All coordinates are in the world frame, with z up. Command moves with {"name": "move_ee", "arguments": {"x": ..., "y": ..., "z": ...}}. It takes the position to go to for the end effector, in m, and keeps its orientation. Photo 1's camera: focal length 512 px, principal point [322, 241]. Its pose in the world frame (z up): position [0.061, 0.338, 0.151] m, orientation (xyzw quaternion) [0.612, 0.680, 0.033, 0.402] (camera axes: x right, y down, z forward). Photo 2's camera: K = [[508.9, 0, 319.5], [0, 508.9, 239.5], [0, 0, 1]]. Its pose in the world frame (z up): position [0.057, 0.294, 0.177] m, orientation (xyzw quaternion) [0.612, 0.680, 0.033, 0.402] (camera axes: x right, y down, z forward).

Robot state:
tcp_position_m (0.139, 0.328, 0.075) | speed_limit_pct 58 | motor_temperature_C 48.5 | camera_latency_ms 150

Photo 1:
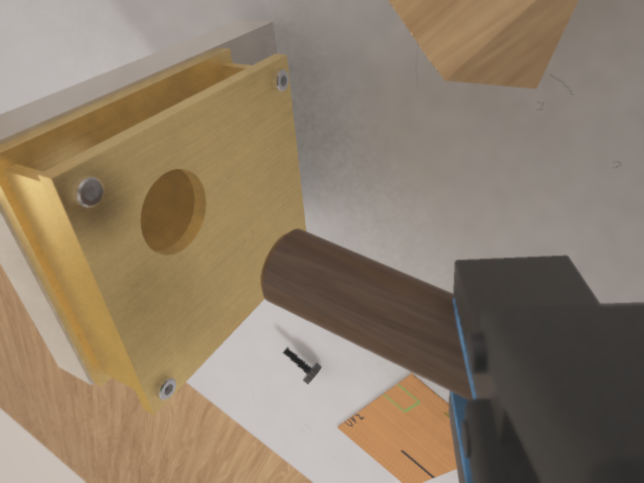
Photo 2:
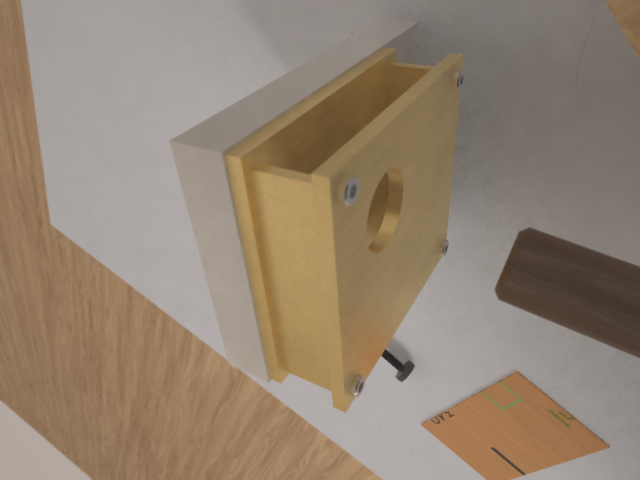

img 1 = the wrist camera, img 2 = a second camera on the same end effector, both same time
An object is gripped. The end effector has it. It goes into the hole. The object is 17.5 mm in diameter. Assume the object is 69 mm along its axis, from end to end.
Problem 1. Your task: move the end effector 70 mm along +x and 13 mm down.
{"name": "move_ee", "arguments": {"x": 0.209, "y": 0.328, "z": 0.062}}

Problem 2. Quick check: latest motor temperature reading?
48.5 C
